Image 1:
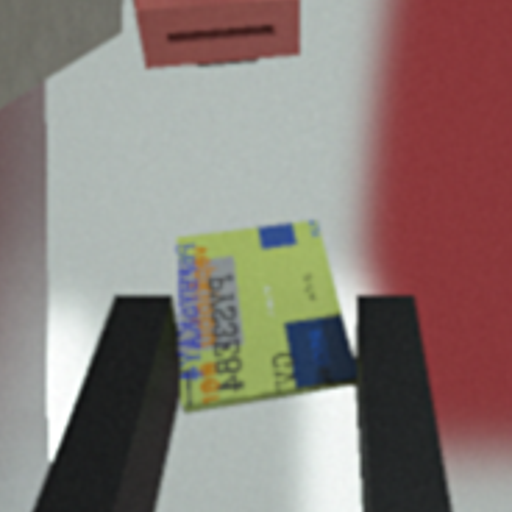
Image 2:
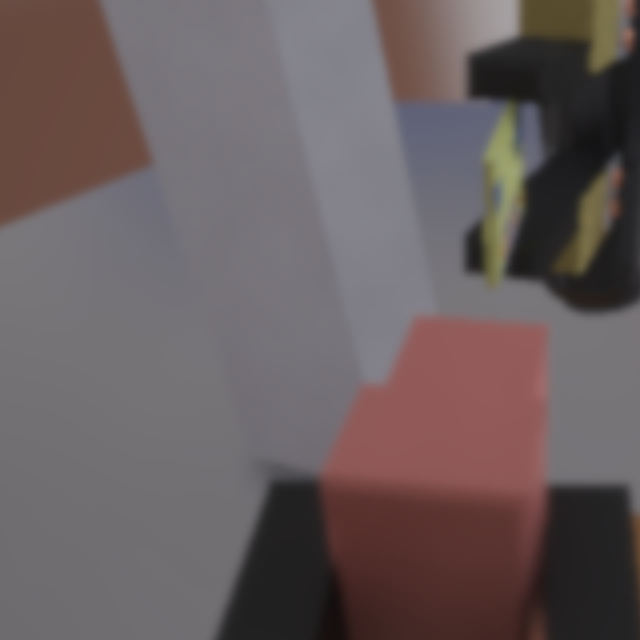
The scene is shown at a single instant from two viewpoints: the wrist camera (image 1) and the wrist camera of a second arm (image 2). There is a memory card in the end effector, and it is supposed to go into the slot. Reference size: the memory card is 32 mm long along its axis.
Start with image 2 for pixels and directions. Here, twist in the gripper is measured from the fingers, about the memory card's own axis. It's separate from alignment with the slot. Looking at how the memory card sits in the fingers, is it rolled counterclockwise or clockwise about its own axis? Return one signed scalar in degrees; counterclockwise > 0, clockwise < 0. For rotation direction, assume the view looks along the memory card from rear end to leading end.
-1

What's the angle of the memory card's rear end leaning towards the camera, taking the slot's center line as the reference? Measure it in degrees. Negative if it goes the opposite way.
0

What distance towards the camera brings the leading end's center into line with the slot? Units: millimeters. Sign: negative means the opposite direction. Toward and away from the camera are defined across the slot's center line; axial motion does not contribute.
+3

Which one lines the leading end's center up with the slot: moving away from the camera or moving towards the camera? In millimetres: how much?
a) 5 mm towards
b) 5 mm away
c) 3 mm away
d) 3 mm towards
d
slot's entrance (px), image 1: (221, 34)
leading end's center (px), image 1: (248, 231)
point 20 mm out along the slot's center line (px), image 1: (228, 79)
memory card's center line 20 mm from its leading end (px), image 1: (262, 324)
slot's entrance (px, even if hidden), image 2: (485, 449)
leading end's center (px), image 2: (490, 227)
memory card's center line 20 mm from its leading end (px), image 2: (508, 178)
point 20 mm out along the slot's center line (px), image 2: (510, 352)
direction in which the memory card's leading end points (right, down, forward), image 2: [-0.14, 0.54, -0.83]
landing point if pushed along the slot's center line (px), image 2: (411, 443)
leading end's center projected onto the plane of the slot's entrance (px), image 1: (224, 68)

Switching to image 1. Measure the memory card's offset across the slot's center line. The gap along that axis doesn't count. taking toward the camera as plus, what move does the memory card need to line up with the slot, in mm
+9 mm

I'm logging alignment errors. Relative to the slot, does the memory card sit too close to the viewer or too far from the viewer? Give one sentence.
It sits too far from the viewer.
